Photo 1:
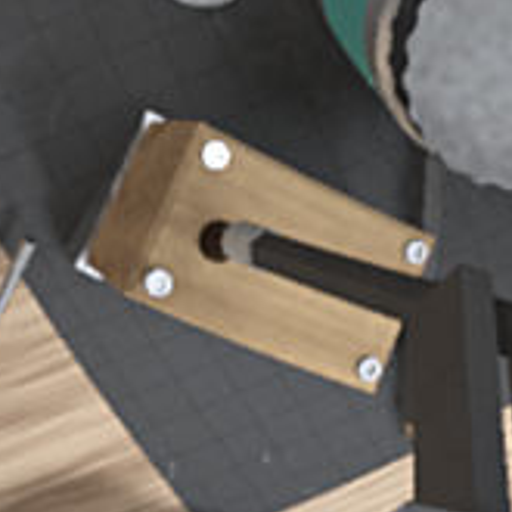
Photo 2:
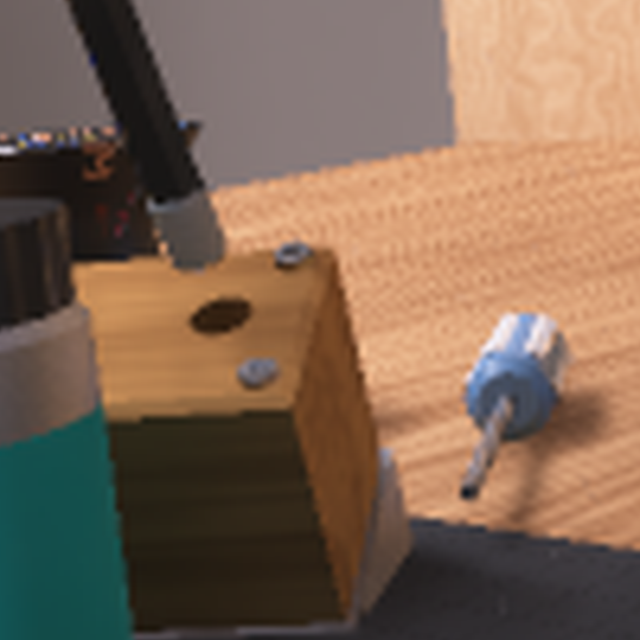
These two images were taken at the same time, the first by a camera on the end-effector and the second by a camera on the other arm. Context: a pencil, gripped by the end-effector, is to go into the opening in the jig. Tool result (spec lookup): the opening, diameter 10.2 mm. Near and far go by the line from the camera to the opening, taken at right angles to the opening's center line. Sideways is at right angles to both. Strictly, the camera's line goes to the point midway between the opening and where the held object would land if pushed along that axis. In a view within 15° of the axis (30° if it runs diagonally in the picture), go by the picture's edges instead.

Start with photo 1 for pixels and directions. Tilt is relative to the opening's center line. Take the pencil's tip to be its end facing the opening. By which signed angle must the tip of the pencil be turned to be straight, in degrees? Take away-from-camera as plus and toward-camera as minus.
+6°
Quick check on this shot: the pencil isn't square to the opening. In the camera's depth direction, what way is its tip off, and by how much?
Toward the camera, 6°
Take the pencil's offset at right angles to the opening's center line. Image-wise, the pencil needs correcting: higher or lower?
Lower
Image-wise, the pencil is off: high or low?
High
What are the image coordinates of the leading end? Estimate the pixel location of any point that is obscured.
[240, 241]
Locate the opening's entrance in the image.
[218, 241]
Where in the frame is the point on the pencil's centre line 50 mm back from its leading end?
[369, 286]
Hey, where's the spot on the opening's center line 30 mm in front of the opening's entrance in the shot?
[268, 259]
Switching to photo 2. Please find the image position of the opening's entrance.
[220, 316]
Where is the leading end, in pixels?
[201, 258]
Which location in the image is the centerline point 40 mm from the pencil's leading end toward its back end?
[110, 30]
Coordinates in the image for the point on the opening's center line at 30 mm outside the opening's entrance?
[176, 152]
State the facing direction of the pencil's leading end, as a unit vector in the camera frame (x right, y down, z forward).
[0.28, 0.80, 0.53]
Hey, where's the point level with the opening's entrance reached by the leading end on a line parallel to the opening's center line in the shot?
[218, 322]
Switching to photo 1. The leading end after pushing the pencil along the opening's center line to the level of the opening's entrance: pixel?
[221, 234]
